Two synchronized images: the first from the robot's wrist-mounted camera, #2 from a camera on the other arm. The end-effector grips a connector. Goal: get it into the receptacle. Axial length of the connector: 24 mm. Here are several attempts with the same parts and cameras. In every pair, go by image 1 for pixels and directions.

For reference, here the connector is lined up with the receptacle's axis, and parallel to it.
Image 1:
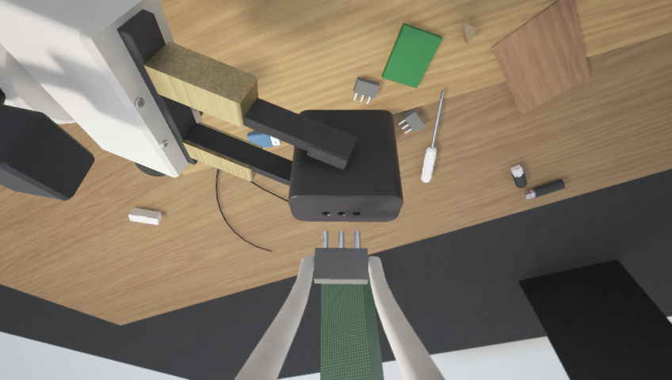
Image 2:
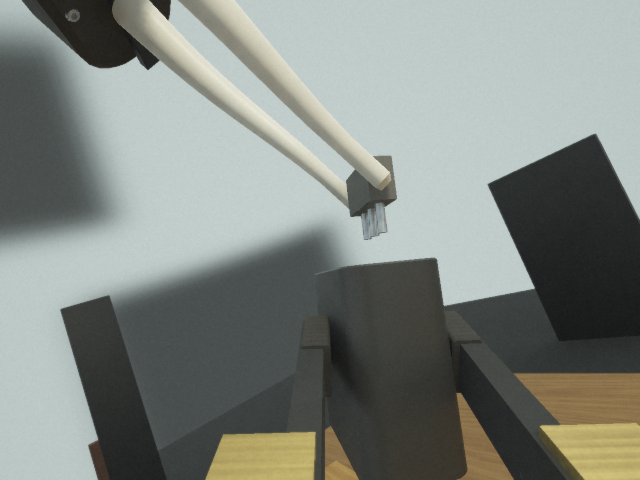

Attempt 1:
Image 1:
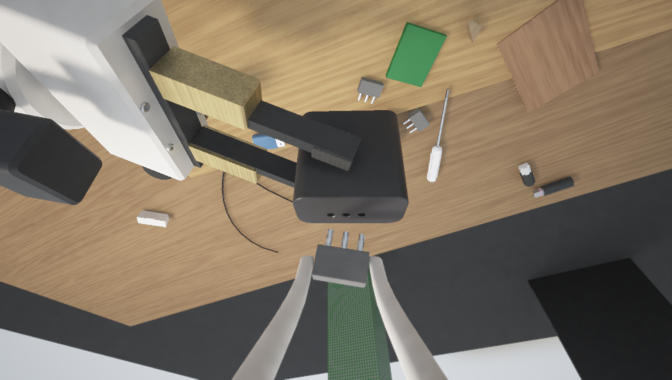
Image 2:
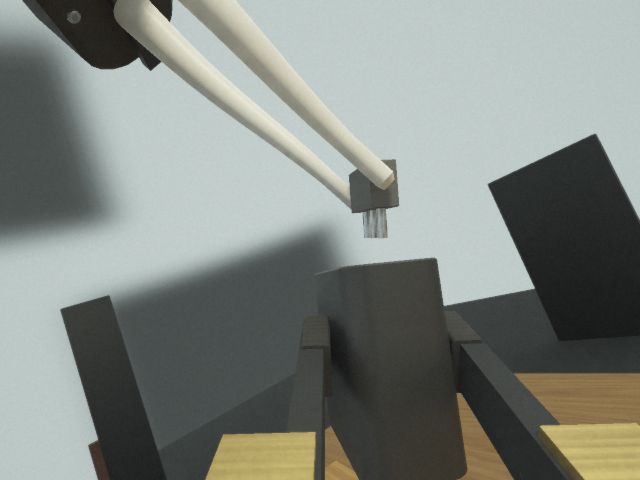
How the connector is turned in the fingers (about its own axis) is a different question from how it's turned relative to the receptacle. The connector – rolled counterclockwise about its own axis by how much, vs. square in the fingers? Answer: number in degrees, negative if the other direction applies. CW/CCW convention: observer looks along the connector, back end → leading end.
0
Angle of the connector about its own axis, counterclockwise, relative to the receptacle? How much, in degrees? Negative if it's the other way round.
-1
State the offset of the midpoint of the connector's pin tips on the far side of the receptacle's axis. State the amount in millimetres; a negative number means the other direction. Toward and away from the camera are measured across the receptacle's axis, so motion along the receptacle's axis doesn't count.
0.0
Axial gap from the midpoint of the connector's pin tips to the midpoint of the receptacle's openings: 9.6 mm

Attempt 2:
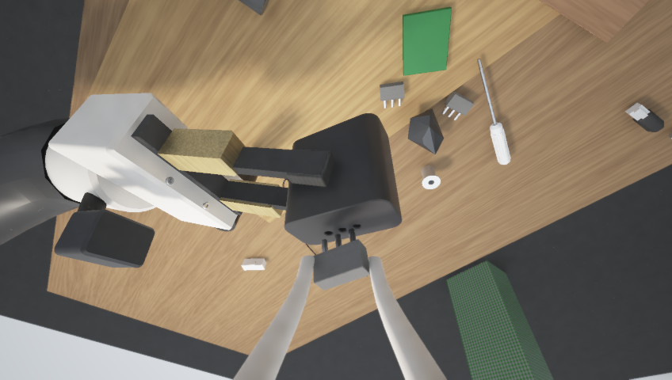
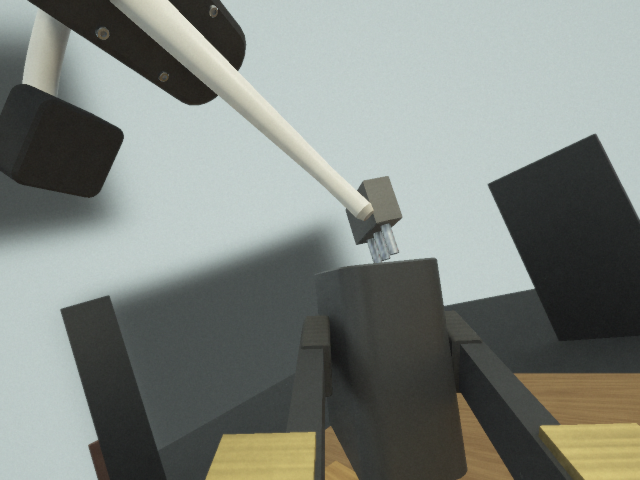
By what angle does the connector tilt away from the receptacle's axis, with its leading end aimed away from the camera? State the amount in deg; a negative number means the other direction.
11
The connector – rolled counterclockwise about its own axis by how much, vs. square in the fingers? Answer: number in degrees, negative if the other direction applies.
28
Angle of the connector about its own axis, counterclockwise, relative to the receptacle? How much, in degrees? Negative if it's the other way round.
1
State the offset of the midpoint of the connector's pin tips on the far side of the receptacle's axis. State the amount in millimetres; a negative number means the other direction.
3.0
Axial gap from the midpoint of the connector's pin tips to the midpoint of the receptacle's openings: 1.7 mm

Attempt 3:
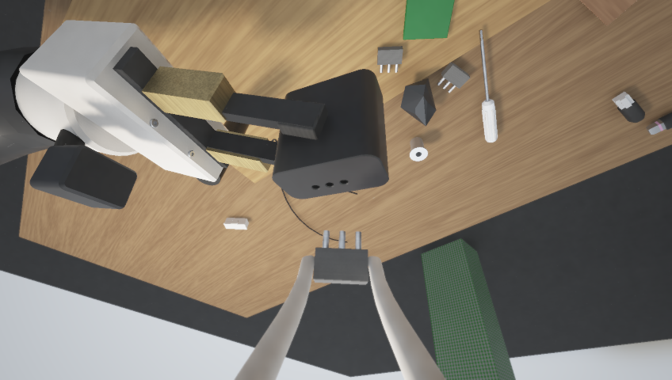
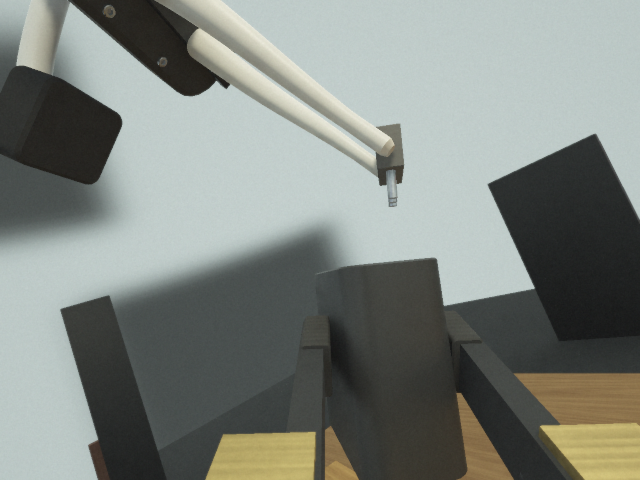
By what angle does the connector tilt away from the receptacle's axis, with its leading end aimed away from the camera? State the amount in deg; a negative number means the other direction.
-2
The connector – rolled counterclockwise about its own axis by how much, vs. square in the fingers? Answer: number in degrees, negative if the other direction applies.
0
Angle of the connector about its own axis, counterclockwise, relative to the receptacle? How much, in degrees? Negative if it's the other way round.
-21
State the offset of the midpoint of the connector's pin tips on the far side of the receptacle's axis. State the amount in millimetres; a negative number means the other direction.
7.6
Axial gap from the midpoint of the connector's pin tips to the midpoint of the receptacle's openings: 22.6 mm
